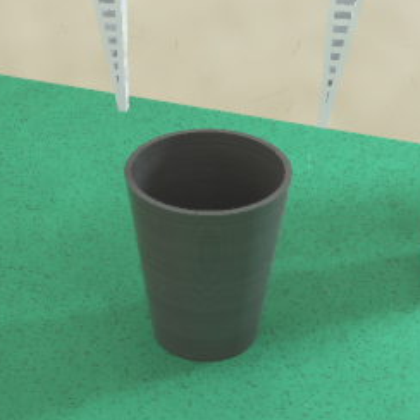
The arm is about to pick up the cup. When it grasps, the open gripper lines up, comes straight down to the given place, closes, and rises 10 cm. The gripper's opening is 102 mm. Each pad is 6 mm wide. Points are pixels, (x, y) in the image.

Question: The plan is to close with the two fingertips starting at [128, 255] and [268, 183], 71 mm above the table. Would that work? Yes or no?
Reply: Yes
